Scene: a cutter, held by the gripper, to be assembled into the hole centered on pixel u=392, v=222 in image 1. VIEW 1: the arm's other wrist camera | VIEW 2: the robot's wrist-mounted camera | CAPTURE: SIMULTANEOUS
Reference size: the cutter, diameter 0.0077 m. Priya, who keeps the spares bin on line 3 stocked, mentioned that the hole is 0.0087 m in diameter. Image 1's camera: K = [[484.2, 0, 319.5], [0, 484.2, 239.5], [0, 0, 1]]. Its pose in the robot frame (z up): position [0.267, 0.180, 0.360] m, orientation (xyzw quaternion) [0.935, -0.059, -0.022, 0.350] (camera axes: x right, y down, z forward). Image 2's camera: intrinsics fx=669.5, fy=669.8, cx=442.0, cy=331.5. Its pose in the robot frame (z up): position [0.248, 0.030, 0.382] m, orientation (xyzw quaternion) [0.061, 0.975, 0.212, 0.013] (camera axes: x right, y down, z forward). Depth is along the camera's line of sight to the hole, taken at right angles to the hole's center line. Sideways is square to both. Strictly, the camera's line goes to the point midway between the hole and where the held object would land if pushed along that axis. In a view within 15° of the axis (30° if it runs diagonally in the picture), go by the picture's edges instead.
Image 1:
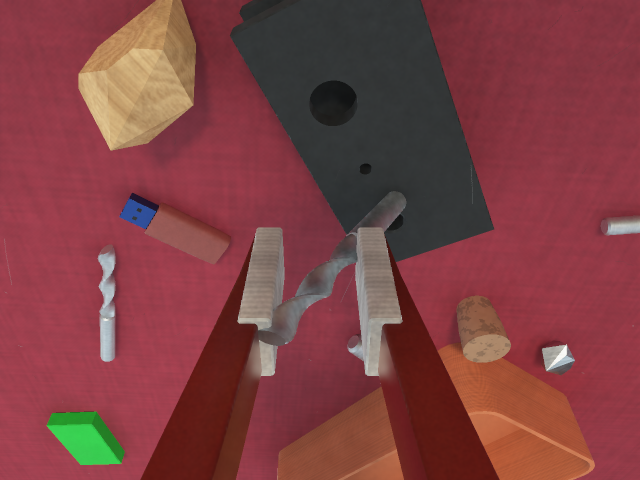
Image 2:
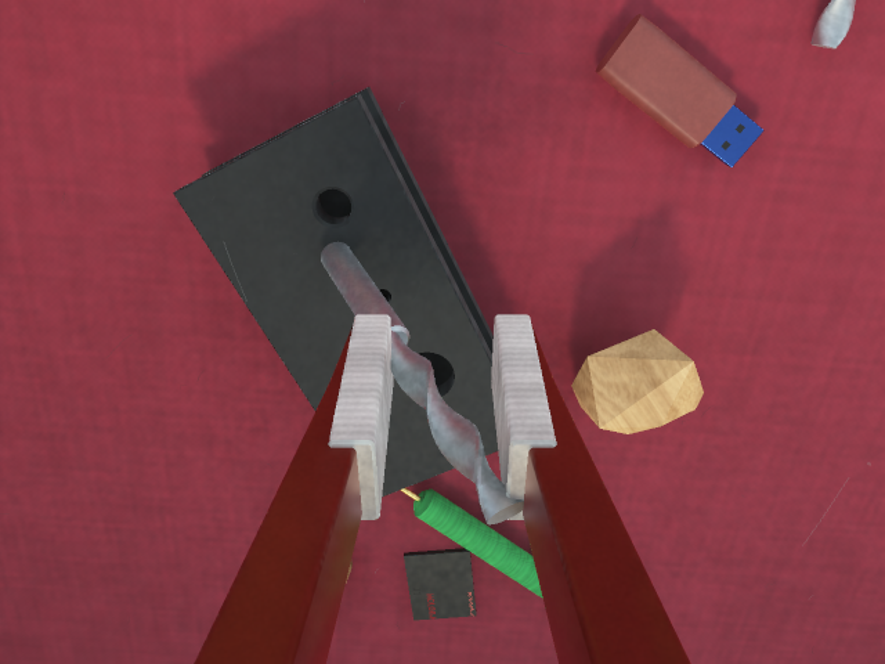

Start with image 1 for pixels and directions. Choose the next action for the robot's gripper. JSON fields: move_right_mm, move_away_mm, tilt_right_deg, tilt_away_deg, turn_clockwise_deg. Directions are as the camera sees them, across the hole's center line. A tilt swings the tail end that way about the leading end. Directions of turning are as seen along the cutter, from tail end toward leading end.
{"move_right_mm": -2.9, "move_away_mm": 10.8, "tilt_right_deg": 22, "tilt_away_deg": 20, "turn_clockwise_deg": 0}
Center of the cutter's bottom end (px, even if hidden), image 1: (396, 200)
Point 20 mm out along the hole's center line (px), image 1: (398, 260)
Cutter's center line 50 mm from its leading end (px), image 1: (337, 264)
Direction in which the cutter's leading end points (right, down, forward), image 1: [0.44, -0.40, 0.80]
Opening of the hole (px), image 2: (333, 207)
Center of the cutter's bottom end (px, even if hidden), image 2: (334, 254)
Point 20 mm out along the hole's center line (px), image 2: (319, 230)
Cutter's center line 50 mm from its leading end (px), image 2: (417, 378)
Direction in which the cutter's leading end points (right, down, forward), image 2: [-0.44, -0.57, 0.70]
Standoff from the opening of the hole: 0.2 cm
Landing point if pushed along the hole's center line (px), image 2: (335, 252)
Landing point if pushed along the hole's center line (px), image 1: (395, 198)
